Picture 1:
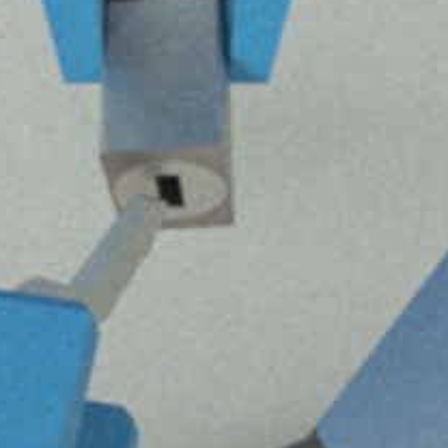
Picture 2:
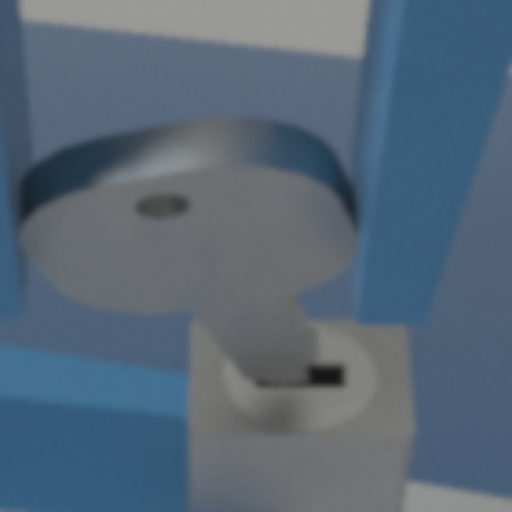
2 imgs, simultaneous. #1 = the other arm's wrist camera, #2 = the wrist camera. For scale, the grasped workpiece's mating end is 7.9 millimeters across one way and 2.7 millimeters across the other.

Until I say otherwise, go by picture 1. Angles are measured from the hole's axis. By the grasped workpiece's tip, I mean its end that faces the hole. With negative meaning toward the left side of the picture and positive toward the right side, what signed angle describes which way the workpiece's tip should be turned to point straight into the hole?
-26°

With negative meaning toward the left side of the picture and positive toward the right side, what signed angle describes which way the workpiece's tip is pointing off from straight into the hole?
+26°

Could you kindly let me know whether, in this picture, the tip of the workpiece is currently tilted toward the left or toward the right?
The tip is tilted toward the right.

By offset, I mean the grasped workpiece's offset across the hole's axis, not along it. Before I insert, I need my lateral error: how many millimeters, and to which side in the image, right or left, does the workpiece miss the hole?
1.6 mm, left

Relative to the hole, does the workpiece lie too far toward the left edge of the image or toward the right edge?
It lies too far toward the left edge.

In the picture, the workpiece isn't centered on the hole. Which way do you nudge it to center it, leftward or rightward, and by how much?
Rightward, 1.6 mm

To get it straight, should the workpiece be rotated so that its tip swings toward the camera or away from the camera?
Toward the camera

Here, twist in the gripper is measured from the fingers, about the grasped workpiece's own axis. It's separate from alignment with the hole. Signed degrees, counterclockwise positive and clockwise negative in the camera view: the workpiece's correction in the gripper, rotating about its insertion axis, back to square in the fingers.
-4°

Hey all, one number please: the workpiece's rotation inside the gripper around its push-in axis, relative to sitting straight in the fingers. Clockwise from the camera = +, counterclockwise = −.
-4°
